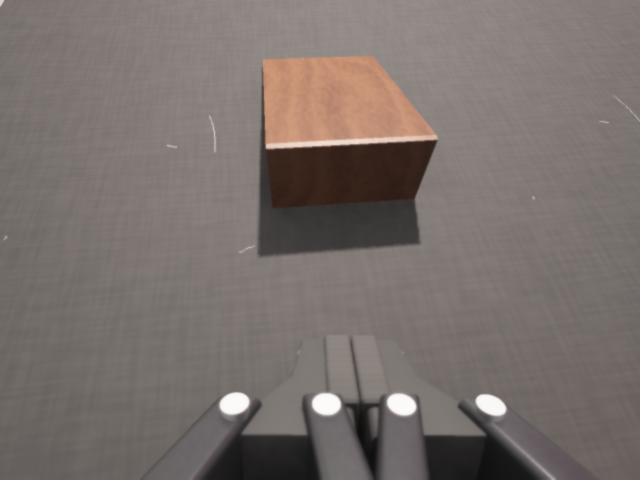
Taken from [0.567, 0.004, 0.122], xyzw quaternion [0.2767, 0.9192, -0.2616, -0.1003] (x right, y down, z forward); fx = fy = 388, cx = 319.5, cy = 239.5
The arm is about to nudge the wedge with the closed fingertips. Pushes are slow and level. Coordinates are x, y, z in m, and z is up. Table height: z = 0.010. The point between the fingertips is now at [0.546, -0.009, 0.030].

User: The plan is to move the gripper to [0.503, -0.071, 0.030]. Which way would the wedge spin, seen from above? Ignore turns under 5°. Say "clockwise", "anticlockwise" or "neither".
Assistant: neither

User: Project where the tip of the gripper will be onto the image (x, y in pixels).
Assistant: [339, 144]

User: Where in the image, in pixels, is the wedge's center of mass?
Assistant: [335, 123]

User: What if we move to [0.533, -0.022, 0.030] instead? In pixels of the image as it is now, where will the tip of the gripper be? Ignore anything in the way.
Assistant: [356, 304]

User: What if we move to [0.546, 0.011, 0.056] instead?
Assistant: [440, 447]
